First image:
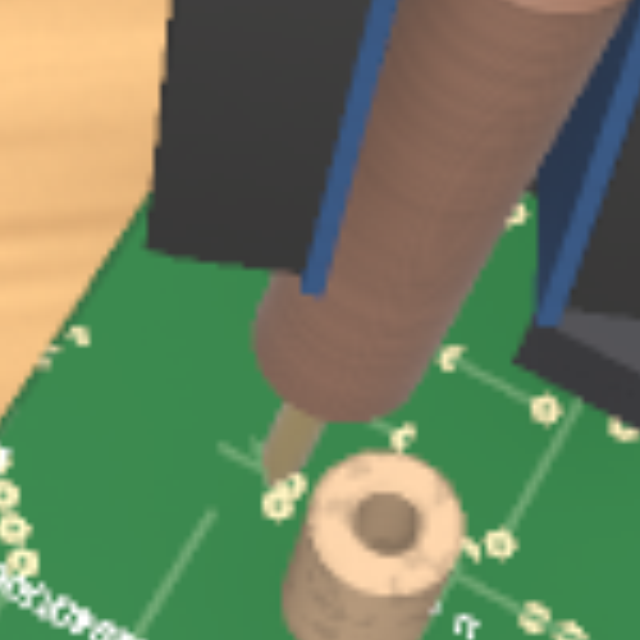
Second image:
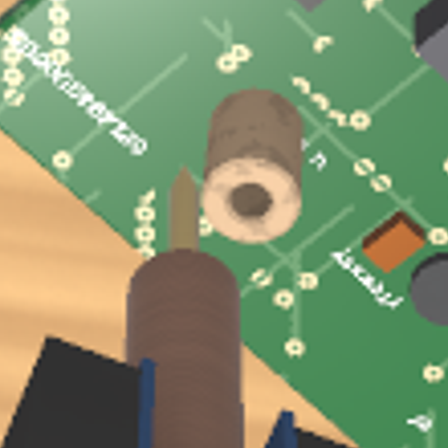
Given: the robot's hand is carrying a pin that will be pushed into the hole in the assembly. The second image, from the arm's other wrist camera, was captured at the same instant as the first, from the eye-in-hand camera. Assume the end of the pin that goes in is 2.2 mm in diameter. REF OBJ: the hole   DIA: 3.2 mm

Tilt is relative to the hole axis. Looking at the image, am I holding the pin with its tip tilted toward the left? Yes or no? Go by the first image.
Yes
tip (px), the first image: [270, 482]
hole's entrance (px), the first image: [388, 518]
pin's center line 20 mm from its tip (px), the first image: [362, 297]
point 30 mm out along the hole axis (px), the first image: [503, 224]
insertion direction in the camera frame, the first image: [-0.16, 0.41, 0.90]
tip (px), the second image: [184, 167]
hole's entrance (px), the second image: [250, 203]
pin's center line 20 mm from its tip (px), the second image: [183, 337]
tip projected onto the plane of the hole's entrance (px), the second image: [184, 166]
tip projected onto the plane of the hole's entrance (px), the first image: [269, 484]

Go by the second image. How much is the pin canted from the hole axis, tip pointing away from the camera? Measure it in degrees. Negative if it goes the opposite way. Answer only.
-1
